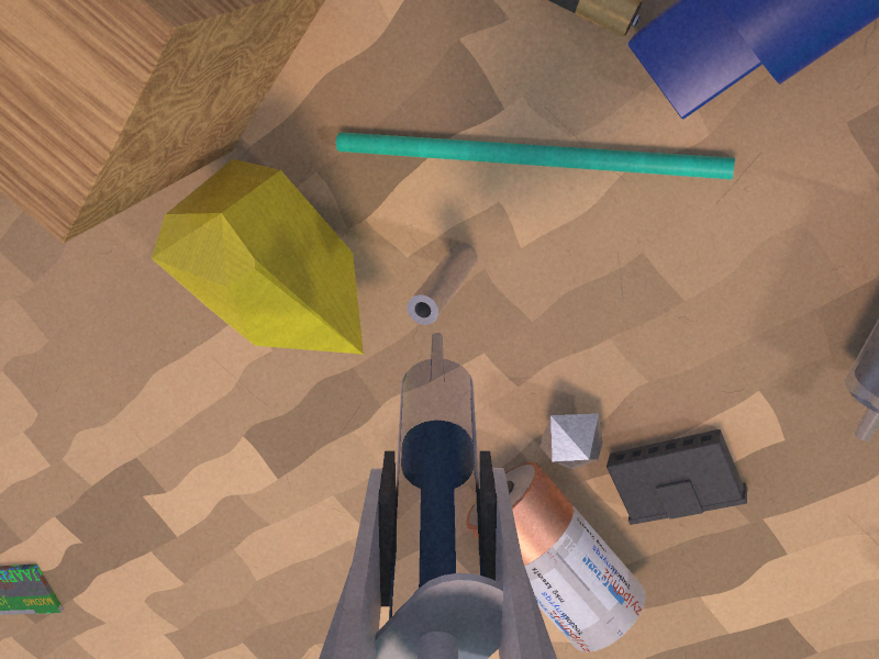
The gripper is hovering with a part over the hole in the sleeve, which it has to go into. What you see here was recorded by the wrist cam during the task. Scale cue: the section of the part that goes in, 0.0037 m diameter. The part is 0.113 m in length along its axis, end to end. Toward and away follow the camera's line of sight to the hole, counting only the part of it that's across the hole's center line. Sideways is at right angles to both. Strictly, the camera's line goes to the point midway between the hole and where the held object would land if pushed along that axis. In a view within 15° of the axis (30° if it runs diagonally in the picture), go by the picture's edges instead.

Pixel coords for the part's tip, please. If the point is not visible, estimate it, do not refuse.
(437, 336)

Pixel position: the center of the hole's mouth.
(422, 310)

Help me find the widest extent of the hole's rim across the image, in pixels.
17 px

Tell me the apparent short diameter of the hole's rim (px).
15 px

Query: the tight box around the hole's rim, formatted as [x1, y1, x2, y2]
[414, 302, 431, 317]

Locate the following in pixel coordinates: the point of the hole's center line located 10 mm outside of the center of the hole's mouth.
(411, 325)

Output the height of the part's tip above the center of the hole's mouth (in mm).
15 mm

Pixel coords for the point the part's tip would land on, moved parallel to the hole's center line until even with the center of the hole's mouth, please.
(453, 312)

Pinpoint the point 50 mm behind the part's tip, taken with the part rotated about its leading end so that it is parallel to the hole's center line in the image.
(368, 437)

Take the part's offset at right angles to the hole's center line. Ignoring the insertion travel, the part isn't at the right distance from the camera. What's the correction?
Move it farther from the camera.

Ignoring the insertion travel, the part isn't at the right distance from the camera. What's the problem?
It's too close to the camera.
